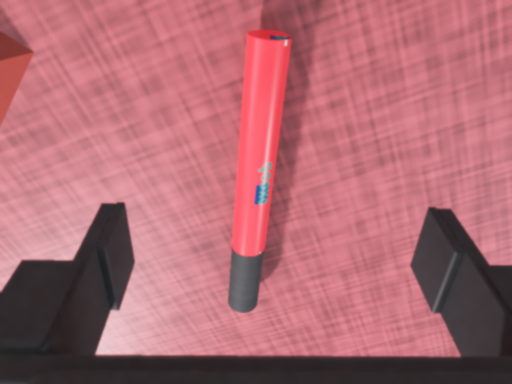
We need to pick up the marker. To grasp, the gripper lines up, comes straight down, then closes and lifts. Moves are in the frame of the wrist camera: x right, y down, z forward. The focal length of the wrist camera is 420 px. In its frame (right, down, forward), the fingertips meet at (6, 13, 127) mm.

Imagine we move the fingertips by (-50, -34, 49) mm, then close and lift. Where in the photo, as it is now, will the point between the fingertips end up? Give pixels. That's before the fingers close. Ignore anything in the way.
(152, 141)

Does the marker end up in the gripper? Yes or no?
No
